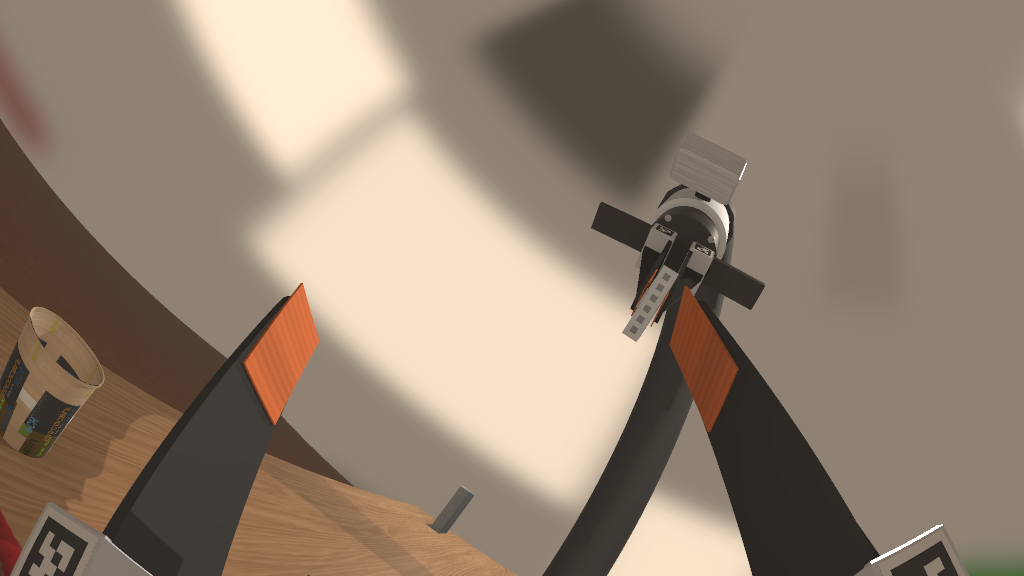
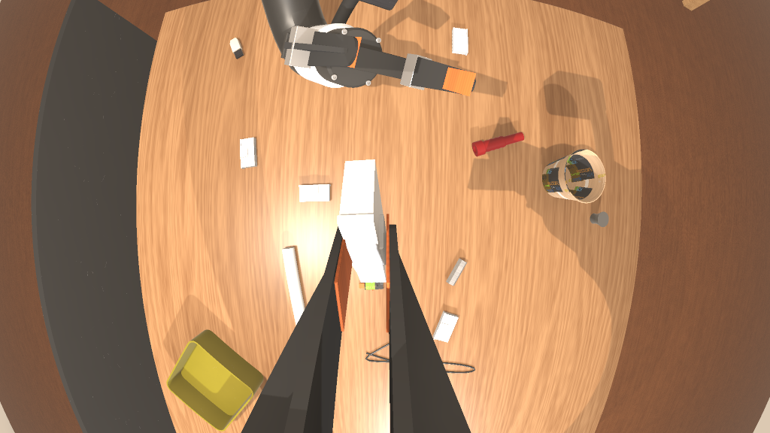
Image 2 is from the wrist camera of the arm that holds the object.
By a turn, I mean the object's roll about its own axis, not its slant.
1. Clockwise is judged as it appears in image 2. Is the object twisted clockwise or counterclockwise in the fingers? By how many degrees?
5° counterclockwise
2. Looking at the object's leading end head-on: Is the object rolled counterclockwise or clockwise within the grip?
clockwise
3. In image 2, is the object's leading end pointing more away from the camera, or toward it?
away
